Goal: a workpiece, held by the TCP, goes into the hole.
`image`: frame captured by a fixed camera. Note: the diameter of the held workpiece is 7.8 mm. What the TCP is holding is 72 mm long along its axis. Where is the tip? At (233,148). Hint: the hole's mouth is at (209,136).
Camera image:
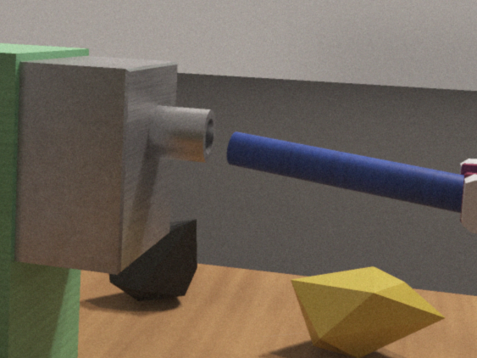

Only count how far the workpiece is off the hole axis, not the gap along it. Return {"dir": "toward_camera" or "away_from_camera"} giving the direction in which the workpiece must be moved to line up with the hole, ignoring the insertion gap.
{"dir": "away_from_camera"}
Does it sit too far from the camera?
No.
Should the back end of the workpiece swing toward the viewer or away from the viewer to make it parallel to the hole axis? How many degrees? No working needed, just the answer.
10° away
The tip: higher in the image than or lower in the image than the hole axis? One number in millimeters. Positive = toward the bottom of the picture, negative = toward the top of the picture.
2.3
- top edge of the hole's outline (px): (211,118)
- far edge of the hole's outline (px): (213,136)
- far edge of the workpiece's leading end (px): (239,149)
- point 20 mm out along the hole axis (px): (293,143)
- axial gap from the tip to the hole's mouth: 6.7 mm
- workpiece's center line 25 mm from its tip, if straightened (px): (342,158)
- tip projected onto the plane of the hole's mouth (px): (205,145)
